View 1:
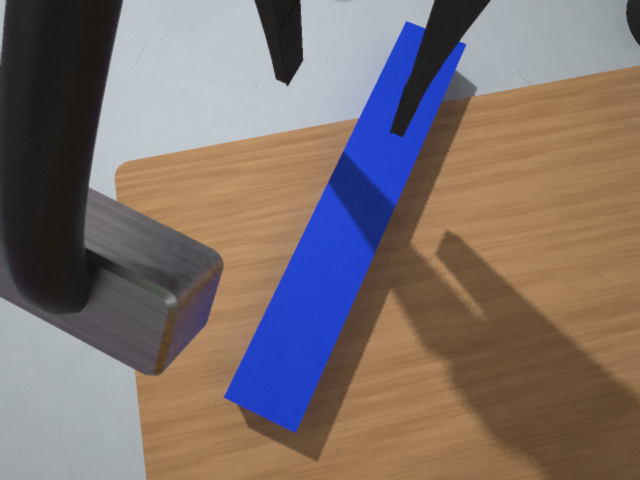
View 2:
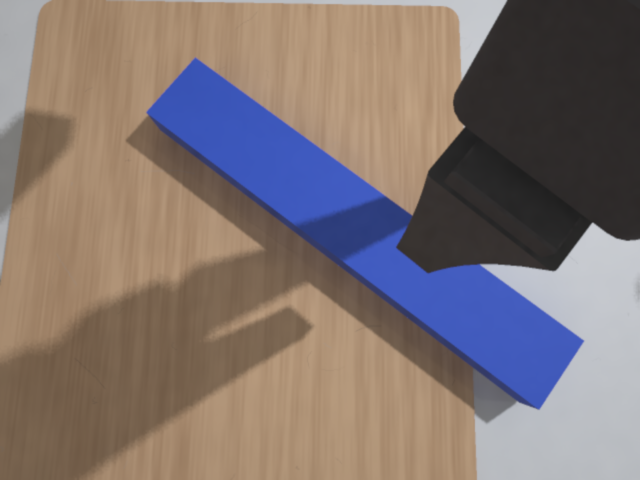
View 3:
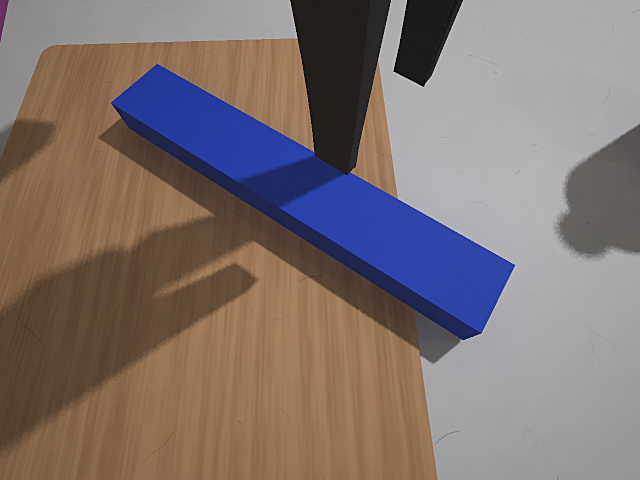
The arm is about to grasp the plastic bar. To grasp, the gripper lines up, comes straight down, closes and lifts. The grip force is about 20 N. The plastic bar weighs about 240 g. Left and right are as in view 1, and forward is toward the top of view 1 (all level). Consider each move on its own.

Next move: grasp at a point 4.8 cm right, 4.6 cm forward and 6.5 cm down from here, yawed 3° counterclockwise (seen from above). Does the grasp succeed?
Yes

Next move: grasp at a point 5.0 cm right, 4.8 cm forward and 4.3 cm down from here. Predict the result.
The fingers miss it, and close on air.
